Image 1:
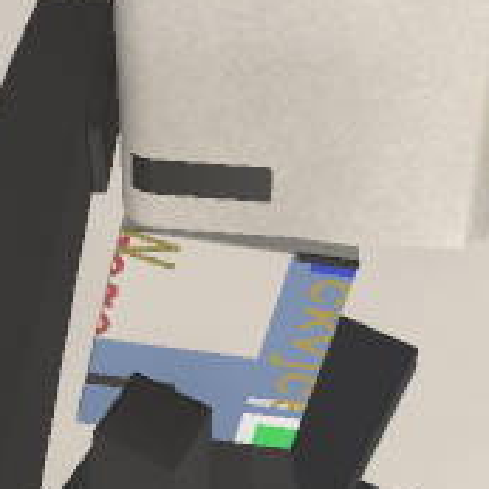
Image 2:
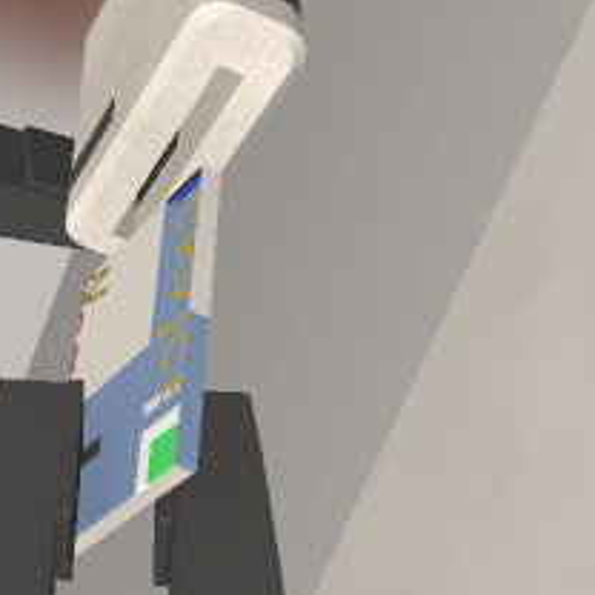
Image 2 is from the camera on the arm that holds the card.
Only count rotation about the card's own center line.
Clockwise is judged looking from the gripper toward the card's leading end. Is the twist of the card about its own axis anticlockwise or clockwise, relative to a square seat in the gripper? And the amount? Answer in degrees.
27 degrees clockwise
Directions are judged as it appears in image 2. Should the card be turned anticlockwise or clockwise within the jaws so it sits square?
anticlockwise
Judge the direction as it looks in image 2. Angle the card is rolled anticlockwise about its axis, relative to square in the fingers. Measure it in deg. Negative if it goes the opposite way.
-27
